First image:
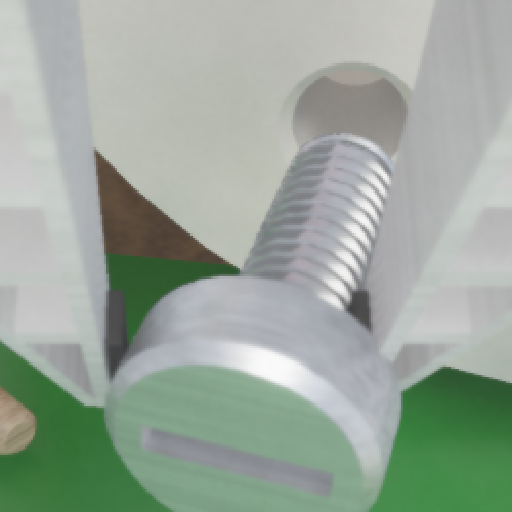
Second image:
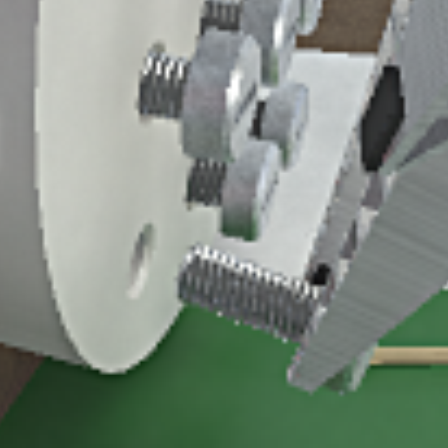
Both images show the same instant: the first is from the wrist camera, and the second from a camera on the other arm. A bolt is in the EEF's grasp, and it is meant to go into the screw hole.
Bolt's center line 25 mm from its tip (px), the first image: (297, 303)
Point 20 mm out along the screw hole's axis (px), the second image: (214, 278)
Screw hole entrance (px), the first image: (348, 131)
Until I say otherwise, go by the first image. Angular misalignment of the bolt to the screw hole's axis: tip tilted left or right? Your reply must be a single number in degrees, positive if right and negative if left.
+10
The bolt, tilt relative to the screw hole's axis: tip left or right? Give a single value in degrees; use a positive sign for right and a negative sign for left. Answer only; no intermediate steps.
+10
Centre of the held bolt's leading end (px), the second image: (188, 271)
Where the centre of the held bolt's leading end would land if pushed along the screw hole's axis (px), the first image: (349, 130)
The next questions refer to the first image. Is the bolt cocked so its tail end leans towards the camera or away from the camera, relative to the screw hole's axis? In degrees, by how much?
0°
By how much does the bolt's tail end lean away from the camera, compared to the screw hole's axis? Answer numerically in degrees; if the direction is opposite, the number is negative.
0
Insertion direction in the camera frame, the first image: [0.15, -0.77, 0.61]
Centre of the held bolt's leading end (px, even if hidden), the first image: (344, 183)
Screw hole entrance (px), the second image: (141, 261)
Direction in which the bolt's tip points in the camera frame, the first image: [0.32, -0.75, 0.58]
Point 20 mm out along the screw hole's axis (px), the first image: (341, 216)
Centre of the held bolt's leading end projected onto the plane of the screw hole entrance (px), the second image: (141, 260)
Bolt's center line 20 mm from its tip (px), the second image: (258, 297)
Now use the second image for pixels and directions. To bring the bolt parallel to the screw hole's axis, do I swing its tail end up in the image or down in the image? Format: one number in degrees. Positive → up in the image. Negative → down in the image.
+6
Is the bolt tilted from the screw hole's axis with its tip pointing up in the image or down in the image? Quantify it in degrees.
6° up
